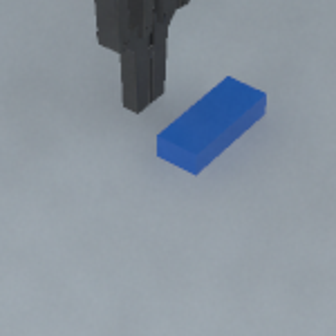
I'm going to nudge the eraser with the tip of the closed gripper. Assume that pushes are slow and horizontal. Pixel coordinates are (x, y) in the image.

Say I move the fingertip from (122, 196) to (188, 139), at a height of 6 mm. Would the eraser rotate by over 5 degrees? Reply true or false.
false
